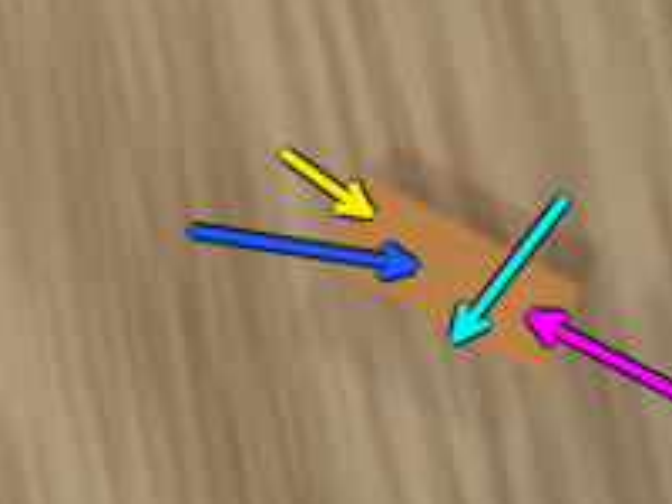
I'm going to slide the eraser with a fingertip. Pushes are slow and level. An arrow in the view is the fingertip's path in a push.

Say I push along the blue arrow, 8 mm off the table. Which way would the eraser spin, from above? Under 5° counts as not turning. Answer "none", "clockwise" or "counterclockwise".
none
